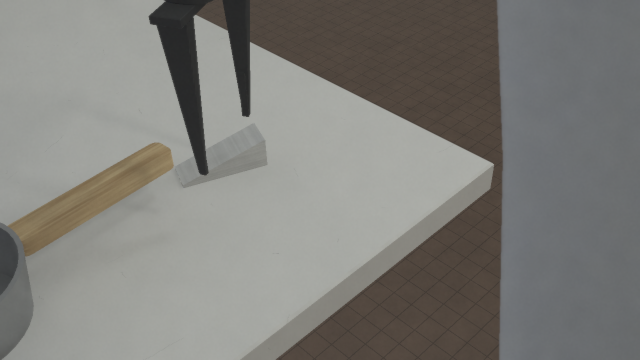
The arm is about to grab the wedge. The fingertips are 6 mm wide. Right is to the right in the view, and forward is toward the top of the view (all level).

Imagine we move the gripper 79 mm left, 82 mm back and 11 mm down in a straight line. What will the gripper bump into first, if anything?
Nothing
